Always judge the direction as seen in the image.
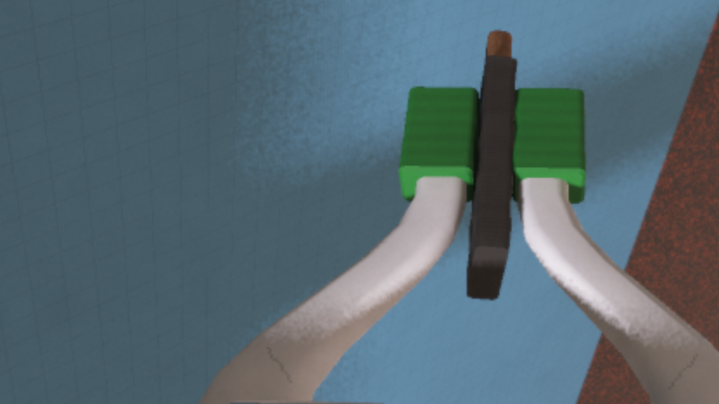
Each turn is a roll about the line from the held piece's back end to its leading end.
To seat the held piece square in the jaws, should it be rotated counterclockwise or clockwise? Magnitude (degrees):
8.3° counterclockwise

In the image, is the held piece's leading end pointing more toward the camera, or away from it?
away
